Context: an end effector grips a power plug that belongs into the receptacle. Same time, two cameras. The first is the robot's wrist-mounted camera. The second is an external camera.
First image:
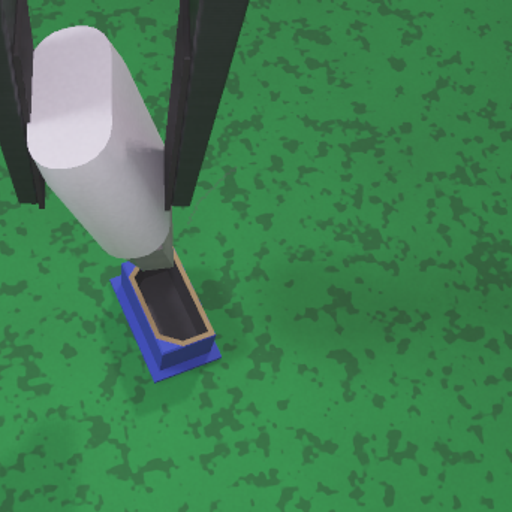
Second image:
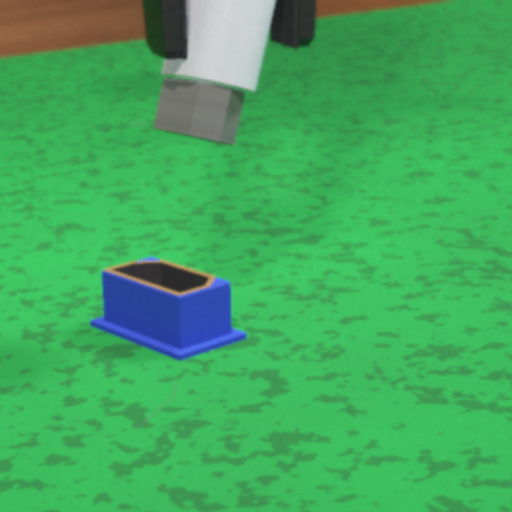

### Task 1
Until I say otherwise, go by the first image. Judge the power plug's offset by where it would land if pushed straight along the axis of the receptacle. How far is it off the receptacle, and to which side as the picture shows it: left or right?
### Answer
6.0 mm to the left

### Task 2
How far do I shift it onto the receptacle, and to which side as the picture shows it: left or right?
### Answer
6.0 mm to the right
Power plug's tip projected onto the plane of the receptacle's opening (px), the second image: (199, 277)
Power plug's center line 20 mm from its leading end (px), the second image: (220, 23)

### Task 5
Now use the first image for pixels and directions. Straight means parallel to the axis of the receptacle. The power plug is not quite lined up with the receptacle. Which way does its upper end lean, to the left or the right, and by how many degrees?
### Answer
To the left, 16.5°

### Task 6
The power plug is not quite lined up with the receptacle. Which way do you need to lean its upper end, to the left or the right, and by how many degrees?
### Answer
To the right, 16.5°

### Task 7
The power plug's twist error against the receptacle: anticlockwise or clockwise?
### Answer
The twist error is clockwise.
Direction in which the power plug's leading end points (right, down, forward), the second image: [-0.21, 0.95, 0.23]

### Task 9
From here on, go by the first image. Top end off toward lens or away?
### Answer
toward

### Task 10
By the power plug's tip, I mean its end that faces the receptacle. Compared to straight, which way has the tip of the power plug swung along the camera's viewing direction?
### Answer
Away from the camera
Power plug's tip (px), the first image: (147, 218)
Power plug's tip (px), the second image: (195, 138)
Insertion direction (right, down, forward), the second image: [0.05, 0.91, 0.42]
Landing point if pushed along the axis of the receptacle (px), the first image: (142, 281)

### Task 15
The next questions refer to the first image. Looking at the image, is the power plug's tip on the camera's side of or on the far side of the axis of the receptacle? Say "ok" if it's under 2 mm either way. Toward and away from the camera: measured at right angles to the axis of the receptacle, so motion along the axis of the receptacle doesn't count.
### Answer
Far side

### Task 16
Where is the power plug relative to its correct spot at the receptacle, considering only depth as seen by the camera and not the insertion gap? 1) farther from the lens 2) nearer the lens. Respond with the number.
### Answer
1
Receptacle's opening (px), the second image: (164, 275)
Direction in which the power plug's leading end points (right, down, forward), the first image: [0.27, 0.23, 0.93]
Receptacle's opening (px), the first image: (168, 298)
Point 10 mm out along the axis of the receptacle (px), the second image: (162, 223)

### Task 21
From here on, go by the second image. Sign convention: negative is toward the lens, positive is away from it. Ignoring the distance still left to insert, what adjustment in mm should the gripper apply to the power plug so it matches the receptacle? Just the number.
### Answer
2.1
